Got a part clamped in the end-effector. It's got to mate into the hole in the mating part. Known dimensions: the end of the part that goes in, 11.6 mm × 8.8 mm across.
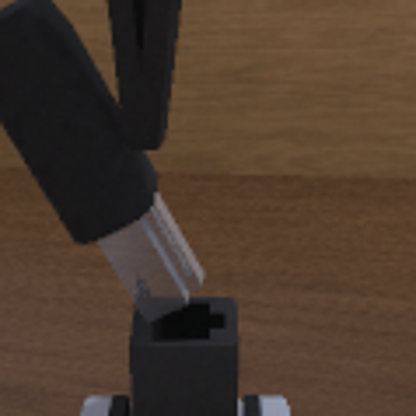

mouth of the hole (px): (185, 320)
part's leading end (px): (170, 296)
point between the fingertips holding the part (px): (60, 146)
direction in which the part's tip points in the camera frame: [0.46, 0.82, 0.33]
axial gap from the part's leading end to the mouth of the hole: 2.2 mm
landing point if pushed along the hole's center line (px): (170, 310)
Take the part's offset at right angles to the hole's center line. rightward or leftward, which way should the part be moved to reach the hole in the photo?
rightward
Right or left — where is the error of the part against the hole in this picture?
Left
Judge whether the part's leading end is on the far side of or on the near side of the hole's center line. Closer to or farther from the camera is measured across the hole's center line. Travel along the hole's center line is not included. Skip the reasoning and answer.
far side
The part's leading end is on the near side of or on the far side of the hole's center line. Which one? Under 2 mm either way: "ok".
far side
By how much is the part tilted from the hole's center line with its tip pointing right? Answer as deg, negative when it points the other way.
28
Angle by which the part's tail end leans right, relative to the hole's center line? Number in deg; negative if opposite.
-28
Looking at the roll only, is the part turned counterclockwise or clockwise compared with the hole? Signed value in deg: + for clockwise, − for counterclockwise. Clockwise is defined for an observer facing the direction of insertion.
1
